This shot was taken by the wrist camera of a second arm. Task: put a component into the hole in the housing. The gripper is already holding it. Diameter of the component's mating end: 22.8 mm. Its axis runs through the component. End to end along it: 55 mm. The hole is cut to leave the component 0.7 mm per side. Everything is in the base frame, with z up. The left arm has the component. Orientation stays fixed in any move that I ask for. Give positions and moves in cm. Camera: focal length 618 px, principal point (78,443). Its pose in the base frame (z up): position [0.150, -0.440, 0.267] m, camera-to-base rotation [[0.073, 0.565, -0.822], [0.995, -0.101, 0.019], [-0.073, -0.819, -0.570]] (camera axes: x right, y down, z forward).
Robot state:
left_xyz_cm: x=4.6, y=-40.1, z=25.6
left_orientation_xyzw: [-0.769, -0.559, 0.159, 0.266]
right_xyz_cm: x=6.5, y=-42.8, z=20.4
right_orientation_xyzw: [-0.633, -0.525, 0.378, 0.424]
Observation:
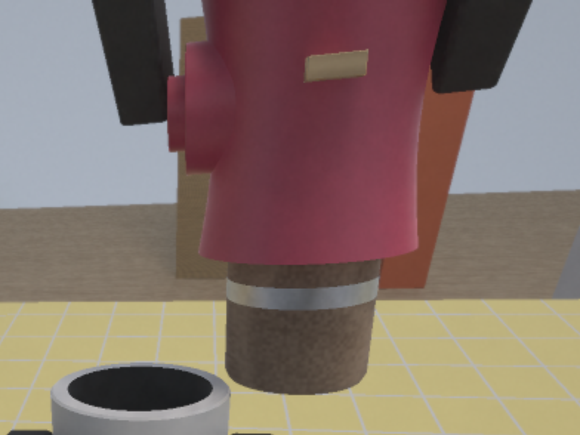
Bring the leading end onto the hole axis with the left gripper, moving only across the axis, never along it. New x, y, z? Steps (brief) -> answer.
Now at x=4.6, y=-40.1, z=25.6
Move by x=0.1, y=-2.7, z=0.2
x: 4.6 + 0.1 = 4.7
y: -40.1 - 2.7 = -42.8
z: 25.6 + 0.2 = 25.8
Answer: x=4.7, y=-42.8, z=25.8
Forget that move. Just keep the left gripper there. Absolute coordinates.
x=4.6, y=-40.1, z=25.6
